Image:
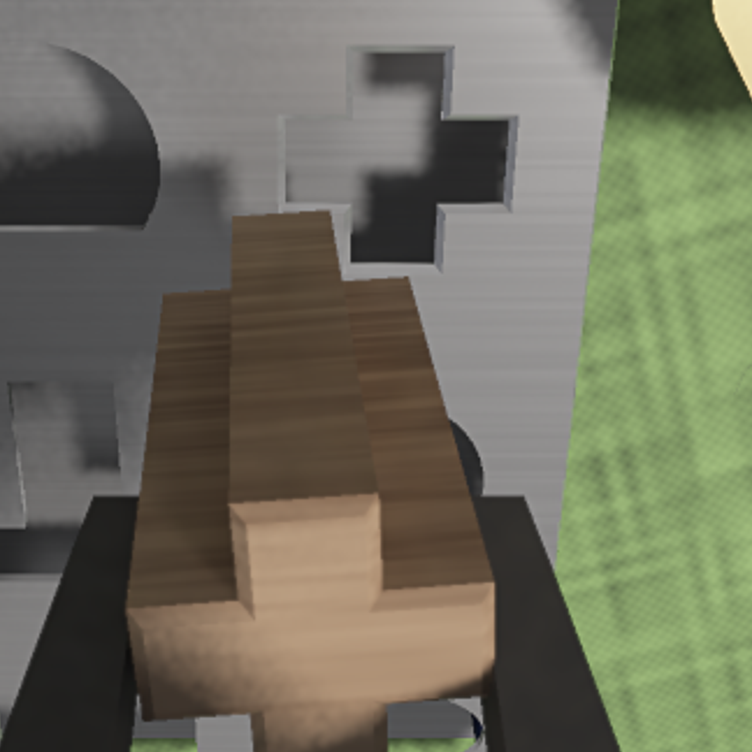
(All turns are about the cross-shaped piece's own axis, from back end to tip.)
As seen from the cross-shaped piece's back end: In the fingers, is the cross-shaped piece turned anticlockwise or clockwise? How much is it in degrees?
Anticlockwise, 3°
